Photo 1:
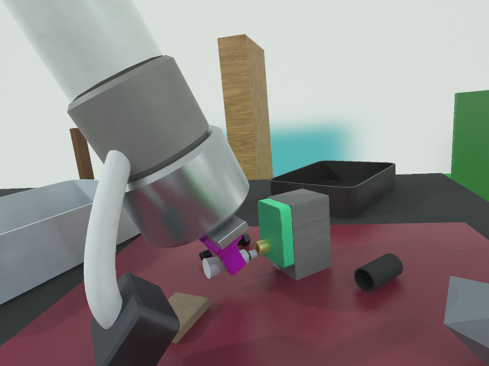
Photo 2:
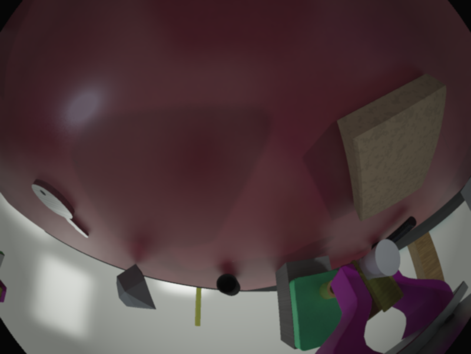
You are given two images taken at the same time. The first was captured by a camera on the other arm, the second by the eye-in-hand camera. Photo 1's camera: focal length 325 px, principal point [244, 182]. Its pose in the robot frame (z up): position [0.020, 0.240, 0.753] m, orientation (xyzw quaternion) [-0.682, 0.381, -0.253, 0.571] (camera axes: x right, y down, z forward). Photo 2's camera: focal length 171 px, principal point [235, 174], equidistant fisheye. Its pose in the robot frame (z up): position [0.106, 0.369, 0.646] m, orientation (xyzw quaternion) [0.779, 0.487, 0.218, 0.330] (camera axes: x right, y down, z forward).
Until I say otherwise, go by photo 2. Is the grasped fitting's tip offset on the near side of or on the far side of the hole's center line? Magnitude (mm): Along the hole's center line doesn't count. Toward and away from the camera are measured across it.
far side, 2.7 mm
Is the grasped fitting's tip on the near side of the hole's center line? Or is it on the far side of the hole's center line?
far side
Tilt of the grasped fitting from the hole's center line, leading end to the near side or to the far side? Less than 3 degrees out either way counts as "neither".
neither
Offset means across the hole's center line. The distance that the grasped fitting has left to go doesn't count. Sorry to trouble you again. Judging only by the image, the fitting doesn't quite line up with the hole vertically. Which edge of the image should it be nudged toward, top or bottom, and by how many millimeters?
Bottom, 4.5 mm
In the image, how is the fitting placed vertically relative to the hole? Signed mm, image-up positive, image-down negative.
+4.5 mm
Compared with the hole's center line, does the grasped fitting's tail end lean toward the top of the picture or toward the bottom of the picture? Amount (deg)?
down, 1 degree
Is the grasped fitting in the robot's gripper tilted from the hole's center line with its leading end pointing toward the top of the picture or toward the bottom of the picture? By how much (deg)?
up, 1 degree
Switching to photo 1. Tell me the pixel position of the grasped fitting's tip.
[255, 253]
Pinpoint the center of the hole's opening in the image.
[256, 248]
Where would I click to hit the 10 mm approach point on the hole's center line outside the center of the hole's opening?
[245, 252]
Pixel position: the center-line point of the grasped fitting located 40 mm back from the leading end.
[209, 267]
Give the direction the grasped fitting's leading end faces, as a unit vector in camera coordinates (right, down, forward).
[0.87, -0.16, 0.47]
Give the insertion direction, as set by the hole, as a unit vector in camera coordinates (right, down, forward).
[0.87, -0.18, 0.46]
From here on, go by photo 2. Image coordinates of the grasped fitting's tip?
[337, 279]
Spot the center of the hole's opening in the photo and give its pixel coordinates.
[335, 288]
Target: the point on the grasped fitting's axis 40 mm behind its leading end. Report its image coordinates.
[384, 258]
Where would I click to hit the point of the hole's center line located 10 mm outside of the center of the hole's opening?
[344, 285]
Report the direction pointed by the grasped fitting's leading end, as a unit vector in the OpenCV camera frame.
[0.01, 0.67, 0.74]
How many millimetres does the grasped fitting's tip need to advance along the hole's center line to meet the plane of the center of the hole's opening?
0.2 mm
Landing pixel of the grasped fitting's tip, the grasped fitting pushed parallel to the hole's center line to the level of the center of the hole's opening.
[337, 279]
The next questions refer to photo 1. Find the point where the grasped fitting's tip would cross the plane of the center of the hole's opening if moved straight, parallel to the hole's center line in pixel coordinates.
[255, 253]
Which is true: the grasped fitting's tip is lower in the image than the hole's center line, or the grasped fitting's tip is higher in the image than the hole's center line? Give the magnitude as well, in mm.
lower, 3.0 mm
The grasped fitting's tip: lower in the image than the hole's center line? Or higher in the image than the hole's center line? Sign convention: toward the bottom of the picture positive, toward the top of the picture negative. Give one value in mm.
3.0
